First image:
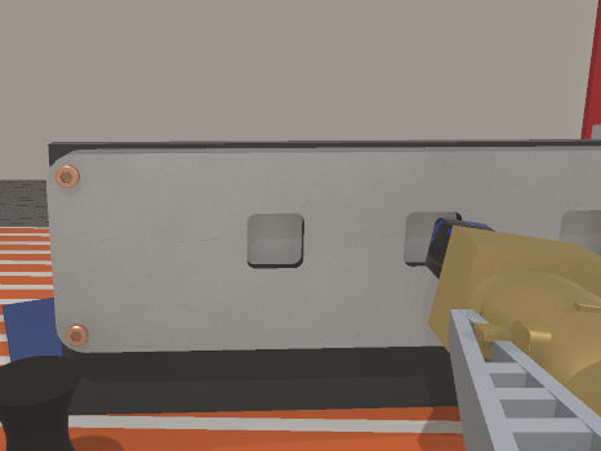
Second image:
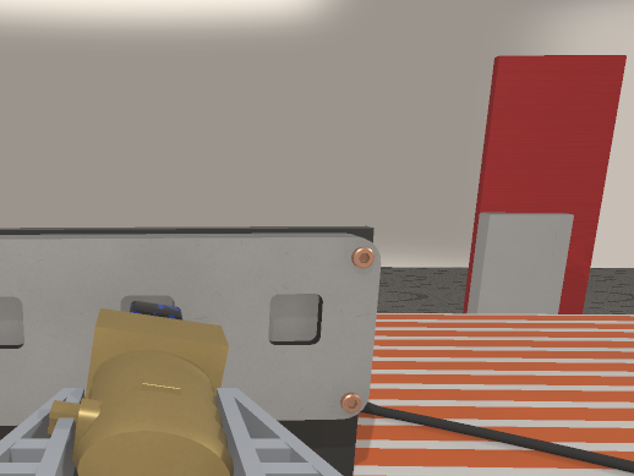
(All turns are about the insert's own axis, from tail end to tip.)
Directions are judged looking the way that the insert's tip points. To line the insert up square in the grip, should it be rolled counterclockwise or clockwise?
counterclockwise
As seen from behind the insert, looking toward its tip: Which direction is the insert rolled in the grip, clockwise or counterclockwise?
clockwise
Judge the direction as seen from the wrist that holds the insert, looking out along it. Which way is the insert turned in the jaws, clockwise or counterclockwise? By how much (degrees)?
clockwise, 8.8°
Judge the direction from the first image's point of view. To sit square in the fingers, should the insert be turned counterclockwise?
yes
